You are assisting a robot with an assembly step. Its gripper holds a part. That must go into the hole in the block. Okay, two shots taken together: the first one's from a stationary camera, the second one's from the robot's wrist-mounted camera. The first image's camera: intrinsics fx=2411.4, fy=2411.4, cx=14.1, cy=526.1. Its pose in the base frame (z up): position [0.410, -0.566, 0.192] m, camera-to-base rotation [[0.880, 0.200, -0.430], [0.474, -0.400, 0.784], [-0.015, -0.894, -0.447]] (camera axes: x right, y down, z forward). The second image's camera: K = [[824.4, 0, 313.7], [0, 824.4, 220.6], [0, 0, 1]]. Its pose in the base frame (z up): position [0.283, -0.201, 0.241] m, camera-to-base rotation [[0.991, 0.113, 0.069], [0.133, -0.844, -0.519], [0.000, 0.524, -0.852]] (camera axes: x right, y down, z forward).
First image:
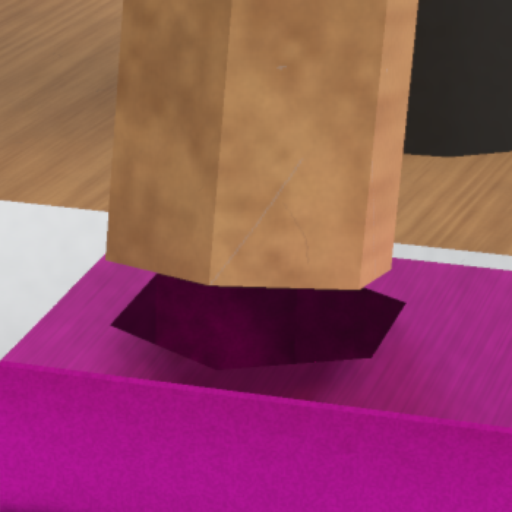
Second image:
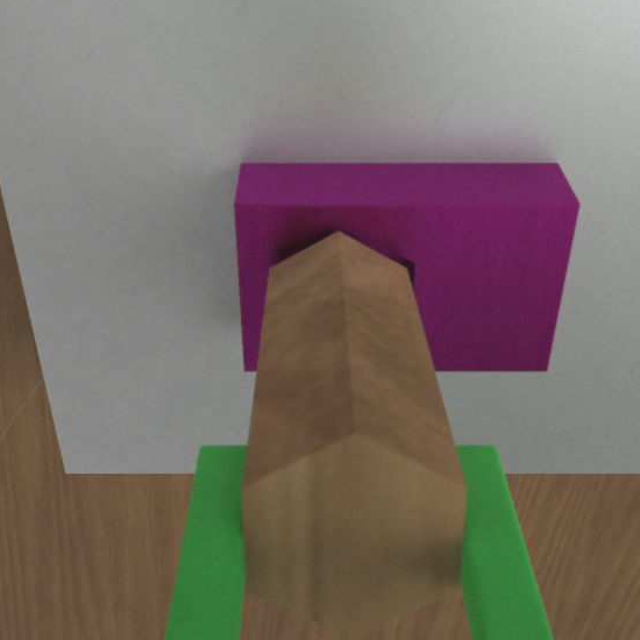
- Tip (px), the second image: [337, 304]
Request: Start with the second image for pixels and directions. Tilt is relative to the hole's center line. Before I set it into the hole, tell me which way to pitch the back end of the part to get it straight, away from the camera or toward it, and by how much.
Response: Away from the camera by 12°
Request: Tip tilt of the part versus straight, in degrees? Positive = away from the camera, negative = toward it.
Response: +12°
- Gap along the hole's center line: 5.4 mm
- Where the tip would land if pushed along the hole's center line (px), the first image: [248, 307]
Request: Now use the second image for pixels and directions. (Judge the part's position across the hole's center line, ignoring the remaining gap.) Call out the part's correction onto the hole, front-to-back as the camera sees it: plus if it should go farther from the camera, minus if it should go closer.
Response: +1.8 mm
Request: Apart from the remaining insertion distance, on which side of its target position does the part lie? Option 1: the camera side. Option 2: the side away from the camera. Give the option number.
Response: 1
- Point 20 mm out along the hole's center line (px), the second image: [348, 352]
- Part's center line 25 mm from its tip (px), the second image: [341, 358]
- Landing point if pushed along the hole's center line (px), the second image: [337, 290]
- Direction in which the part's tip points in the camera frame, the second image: [0.00, -0.34, 0.94]
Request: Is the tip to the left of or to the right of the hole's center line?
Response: Left
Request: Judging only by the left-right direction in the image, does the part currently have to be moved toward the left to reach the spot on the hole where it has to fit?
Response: No
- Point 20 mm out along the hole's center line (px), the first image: [264, 153]
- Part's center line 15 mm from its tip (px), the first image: [260, 139]
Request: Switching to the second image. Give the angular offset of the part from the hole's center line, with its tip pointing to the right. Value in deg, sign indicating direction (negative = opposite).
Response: -1
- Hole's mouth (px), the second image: [345, 295]
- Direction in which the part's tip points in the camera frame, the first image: [-0.06, 0.96, 0.27]
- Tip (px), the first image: [249, 264]
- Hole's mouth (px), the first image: [259, 313]
